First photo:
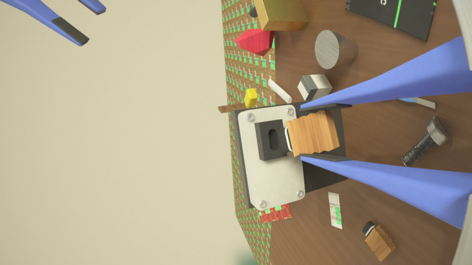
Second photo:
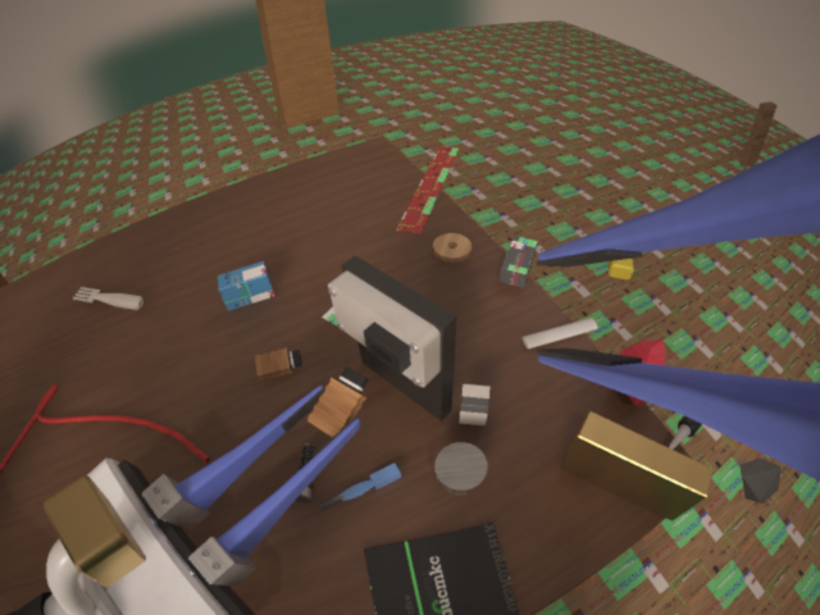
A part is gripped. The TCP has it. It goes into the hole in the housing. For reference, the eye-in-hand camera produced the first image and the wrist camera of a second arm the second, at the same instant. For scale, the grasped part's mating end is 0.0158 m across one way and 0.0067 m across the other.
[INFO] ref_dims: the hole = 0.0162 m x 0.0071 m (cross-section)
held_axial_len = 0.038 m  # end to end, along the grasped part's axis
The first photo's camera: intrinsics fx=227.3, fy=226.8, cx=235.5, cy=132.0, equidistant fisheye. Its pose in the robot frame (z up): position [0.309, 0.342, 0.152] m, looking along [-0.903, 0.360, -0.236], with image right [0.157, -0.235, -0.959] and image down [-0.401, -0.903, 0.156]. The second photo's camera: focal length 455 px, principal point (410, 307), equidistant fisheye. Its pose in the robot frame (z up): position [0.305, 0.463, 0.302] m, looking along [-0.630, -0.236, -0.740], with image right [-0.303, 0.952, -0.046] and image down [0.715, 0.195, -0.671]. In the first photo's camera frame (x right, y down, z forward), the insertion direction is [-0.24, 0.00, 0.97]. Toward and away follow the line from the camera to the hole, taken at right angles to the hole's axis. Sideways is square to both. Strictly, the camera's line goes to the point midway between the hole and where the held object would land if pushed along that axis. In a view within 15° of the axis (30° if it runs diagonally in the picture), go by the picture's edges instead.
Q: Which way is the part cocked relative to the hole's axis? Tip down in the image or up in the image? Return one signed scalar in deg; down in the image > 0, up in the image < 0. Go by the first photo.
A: 13

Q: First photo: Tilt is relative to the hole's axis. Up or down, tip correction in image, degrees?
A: Up 13°

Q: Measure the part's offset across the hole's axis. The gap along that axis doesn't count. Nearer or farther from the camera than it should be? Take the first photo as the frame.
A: nearer

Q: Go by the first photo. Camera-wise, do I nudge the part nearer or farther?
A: farther

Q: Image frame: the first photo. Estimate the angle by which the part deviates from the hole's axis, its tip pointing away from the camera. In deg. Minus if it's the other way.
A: -19

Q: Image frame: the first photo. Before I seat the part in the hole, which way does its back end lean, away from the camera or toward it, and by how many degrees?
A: Away from the camera, by 19 degrees.
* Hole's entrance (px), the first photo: (273, 139)
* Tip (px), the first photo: (282, 140)
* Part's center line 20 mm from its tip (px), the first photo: (306, 135)
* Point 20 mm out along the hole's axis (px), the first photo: (285, 140)
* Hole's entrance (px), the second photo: (381, 353)
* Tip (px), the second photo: (357, 373)
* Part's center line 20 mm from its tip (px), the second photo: (339, 403)
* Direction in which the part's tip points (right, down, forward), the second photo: [0.49, -0.84, 0.23]
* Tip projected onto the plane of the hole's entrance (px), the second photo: (381, 351)
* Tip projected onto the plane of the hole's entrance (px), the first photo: (271, 139)

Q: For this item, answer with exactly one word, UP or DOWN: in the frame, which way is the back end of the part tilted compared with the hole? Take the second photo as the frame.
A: DOWN

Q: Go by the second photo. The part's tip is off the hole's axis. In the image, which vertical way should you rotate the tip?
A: Down

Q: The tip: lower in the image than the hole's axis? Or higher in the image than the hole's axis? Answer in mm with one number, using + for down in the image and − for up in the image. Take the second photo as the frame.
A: -0.7
